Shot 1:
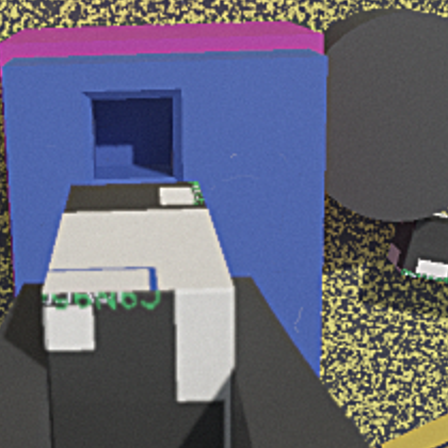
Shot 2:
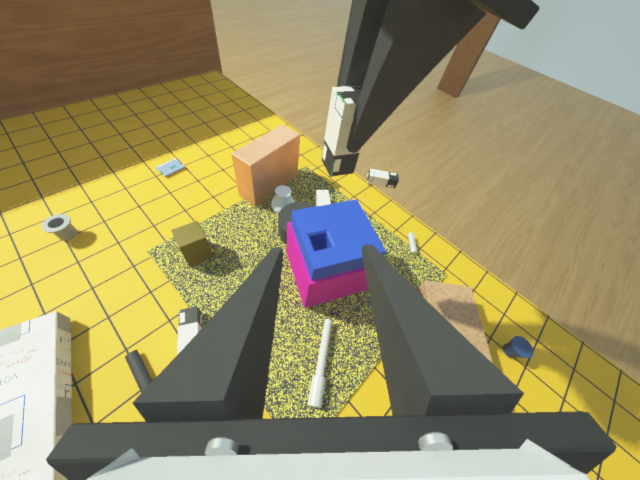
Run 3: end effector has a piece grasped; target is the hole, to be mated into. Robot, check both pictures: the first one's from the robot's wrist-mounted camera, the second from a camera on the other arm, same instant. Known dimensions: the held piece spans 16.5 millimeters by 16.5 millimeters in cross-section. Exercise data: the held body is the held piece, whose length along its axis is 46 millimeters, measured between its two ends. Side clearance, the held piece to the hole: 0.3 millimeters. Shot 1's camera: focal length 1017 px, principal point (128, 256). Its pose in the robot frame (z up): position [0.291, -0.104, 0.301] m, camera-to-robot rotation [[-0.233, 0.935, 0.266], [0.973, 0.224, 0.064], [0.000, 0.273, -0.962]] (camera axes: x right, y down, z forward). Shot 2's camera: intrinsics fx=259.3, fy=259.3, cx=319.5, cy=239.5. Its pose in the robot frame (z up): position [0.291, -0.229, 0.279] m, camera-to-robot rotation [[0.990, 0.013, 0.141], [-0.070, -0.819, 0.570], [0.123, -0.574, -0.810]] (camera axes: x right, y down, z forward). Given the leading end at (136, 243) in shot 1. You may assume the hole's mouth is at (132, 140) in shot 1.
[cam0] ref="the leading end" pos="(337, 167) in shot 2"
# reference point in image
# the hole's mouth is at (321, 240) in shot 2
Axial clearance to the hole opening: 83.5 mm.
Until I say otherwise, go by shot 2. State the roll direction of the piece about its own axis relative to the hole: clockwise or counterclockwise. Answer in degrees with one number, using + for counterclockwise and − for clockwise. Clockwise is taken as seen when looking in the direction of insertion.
0
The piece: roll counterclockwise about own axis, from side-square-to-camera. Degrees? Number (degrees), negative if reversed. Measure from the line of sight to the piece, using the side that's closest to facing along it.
+29
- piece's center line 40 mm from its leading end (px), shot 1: (139, 354)
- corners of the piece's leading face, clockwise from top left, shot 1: (70, 184), (197, 180), (199, 301), (76, 305)
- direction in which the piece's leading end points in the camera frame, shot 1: [0.00, -0.27, 0.96]
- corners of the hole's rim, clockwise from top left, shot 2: (309, 234), (326, 231), (333, 245), (315, 249)
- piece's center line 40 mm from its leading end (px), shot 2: (350, 106)
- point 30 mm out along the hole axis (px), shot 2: (325, 219)
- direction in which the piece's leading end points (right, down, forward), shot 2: [-0.12, 0.57, 0.81]
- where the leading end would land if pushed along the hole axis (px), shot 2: (321, 240)
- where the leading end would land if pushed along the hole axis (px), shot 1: (133, 140)
